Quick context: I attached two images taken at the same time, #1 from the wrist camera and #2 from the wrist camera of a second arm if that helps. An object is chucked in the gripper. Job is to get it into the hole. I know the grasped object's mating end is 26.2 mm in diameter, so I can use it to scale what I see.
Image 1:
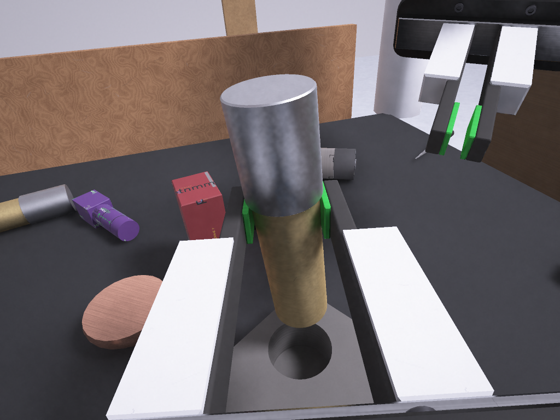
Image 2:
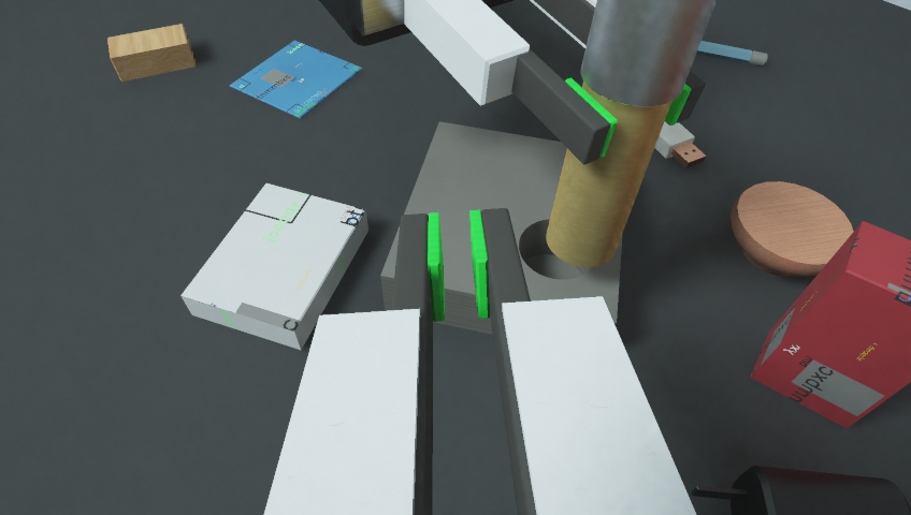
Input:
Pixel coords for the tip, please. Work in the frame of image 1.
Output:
(300, 304)

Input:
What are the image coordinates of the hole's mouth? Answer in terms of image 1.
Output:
(299, 347)

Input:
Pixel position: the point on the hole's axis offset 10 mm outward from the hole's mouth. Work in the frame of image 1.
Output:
(299, 335)

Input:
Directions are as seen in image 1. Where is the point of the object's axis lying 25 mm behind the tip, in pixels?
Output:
(295, 270)

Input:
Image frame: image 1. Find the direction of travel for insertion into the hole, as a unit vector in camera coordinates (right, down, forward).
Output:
[0.06, 0.83, 0.56]

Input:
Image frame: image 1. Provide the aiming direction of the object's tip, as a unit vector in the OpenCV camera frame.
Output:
[0.12, 0.79, 0.60]

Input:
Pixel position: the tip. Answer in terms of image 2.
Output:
(581, 241)

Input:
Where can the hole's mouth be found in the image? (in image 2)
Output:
(557, 248)

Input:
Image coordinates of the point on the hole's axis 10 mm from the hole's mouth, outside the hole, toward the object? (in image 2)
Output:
(561, 232)

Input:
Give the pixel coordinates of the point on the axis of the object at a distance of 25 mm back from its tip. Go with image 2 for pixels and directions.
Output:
(596, 190)

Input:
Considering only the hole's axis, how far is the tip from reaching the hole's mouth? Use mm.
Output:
18 mm

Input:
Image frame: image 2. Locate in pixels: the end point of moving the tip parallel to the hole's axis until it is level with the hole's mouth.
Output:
(572, 270)

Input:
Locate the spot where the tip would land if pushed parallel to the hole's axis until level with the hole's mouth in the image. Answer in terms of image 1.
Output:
(301, 326)

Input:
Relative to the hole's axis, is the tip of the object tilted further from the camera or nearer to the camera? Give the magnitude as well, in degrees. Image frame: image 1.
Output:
3 deg further

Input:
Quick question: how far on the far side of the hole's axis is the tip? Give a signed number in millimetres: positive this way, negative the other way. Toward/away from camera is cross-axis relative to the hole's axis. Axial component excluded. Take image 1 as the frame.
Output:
12

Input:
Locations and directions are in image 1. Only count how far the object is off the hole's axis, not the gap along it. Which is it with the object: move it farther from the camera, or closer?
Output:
Move it closer to the camera, 12 mm.

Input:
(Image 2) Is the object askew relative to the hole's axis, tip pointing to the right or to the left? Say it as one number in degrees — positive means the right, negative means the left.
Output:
0

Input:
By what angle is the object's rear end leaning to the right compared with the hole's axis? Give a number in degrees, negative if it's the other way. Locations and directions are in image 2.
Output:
0
